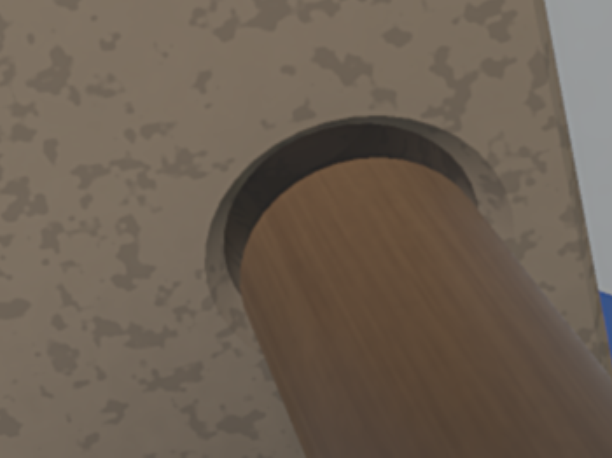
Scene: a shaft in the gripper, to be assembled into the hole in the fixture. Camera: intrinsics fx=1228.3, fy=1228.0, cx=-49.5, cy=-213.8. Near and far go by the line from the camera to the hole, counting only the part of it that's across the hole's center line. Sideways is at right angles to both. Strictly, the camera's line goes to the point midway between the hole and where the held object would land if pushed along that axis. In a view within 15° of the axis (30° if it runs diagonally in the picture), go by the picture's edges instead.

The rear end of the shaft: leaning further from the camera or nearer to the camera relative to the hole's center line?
Nearer
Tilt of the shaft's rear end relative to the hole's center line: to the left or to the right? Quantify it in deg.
Right, 3°
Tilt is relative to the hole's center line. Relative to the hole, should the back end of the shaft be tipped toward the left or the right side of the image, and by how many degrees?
Toward the left side, 3 degrees
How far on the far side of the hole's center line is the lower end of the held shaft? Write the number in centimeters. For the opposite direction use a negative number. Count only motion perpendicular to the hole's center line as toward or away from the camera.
-0.44
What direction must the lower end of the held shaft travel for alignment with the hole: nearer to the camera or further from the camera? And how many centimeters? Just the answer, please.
Further, 0.44 cm
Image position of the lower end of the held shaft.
(364, 270)
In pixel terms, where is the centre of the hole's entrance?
(359, 250)
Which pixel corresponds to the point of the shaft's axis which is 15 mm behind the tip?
(458, 430)
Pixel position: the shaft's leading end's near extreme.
(315, 172)
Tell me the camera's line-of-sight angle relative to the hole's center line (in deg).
41°
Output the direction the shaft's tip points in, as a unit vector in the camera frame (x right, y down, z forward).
[-0.04, -0.24, 0.97]
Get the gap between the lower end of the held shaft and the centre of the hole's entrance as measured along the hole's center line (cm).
0.70 cm
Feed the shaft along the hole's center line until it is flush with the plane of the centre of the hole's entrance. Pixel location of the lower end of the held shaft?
(334, 209)
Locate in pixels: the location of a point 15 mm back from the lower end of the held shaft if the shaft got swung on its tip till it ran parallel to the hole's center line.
(449, 441)
